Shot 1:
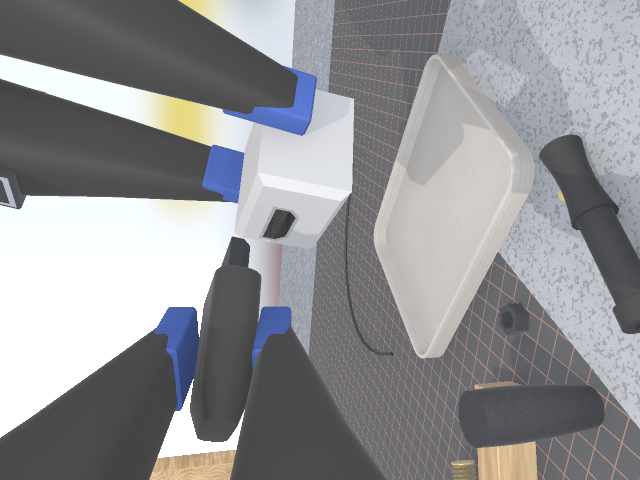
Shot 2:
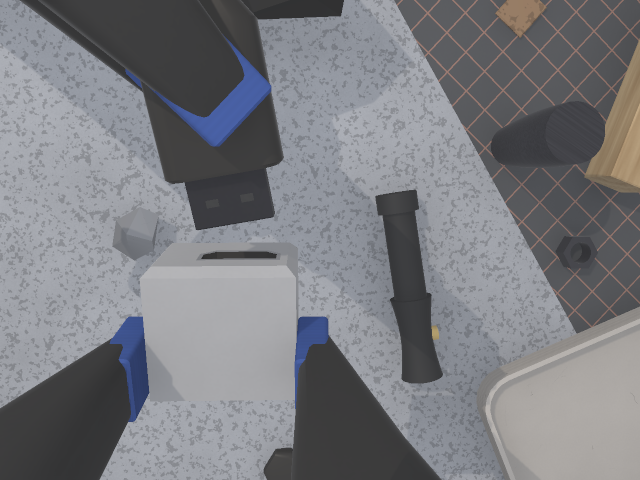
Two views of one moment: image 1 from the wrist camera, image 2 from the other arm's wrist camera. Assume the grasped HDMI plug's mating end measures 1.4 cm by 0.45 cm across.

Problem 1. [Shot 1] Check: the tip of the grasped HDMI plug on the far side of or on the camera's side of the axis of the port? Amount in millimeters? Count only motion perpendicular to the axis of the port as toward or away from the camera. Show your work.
Shot 1: leading end at [235, 255], port at [279, 225]
Shot 2: leading end at [236, 221], port at [240, 255]
Let g be the gap along the axis, d the offset away from shot 1's camera, and s the offset to the right in shot 1
s ≈ -9.2 mm
In shot 1 it looks 7.5 mm out along the axis: 0.88 g + 0.47 d + 0.02 s = 7.5
In shot 2 it looks -0.3 mm across the axis (right is positive): 1.0 d - 0.03 s = -0.3
Solving: g = 9.0 mm, d = -0.6 mm
So: 0.6 mm to the camera's side
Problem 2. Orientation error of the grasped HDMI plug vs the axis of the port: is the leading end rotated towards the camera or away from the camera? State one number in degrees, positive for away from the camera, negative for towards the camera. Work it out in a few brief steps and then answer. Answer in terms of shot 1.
If it were straight, the grasped HDMI plug would be seen about 66° from end-on
It's seen about 56° from end-on
Its rear end leans 66 - 56 = 10° towards the camera, so its leading end points away from the camera
So: 10
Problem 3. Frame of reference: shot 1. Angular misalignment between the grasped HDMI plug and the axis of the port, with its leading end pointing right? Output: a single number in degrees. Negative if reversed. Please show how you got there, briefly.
Leading end at [235, 255]
30 mm back along its center line: [221, 384]
If it were straight, that would be at [218, 391]
The difference has a component of 3.3 px right
At about 5.18 px/mm, that's 3.3 / 5.18 = 0.6 mm
Its rear end leans asin(0.6 / 30) = 1° that way, so its leading end points left
So: -1
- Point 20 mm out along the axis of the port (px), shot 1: [272, 306]
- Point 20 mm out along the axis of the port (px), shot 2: [236, 154]
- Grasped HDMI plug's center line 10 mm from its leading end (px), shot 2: [224, 166]
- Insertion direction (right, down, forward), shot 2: [0.00, 0.97, 0.25]
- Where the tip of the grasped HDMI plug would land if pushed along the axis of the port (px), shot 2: [238, 269]
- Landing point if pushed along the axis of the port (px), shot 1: [239, 220]
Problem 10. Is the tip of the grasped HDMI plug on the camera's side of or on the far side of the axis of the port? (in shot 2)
Camera's side
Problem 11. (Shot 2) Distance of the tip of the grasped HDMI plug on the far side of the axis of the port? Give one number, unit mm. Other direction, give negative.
-9.2
